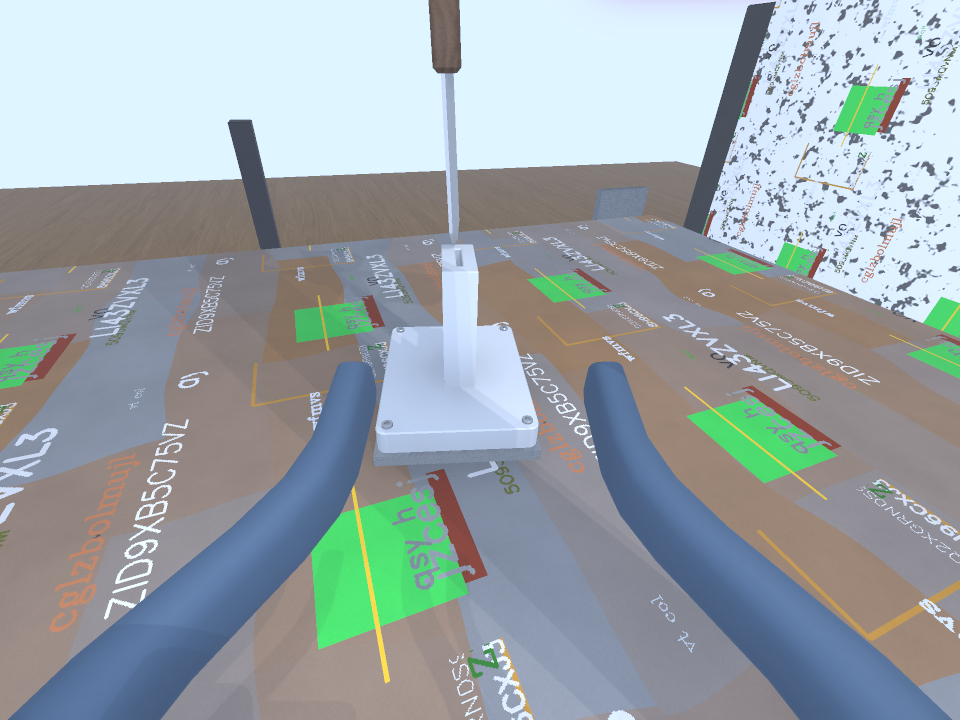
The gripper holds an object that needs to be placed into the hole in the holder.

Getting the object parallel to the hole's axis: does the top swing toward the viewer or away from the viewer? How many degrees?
0 degrees
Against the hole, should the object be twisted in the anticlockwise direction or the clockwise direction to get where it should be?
anticlockwise
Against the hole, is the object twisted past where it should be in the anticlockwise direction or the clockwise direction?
clockwise
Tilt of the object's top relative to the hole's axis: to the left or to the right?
Left
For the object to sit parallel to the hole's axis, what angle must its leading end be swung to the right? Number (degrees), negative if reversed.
-2
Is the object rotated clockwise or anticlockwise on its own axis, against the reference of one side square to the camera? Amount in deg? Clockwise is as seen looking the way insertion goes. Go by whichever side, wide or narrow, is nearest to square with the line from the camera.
Clockwise, 10 degrees
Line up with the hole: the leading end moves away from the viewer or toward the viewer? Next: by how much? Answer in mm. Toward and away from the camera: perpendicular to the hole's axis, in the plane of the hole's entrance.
Toward, 17.4 mm
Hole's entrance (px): (458, 257)
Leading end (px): (455, 242)
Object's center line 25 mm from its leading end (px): (452, 191)
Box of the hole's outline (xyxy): [454, 248, 462, 266]
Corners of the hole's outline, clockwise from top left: (454, 248), (460, 248), (462, 266), (456, 266)
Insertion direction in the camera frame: [-0.03, 0.83, 0.56]
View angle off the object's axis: 71 degrees
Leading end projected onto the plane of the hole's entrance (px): (455, 245)
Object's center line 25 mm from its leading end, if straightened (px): (455, 191)
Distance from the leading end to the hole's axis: 17.4 mm
